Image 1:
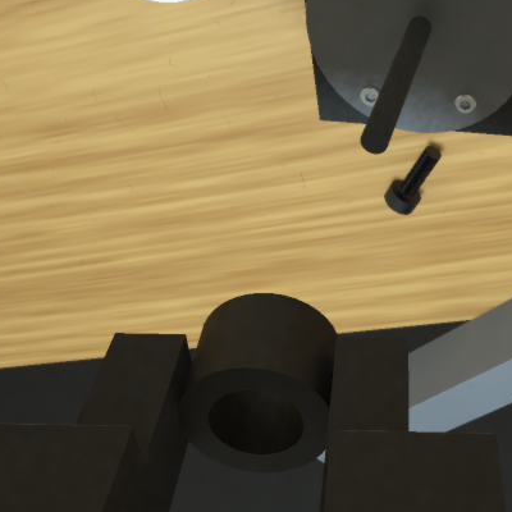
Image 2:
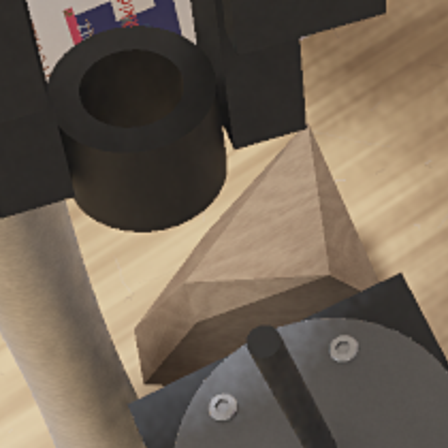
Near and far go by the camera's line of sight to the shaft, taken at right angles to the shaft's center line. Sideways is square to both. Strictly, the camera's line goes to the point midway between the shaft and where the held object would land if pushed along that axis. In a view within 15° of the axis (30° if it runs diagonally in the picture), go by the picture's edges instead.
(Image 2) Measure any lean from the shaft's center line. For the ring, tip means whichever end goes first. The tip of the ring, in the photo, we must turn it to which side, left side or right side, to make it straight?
right
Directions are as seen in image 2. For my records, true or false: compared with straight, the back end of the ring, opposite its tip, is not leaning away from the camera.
False
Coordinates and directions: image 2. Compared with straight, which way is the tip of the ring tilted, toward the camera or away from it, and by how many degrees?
Toward the camera, 6°
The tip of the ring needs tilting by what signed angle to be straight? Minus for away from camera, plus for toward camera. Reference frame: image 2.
-6°
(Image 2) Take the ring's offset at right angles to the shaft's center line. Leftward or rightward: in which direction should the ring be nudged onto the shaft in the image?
Rightward
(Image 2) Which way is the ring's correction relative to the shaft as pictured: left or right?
Right
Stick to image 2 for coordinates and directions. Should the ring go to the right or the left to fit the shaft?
It should go to the right.
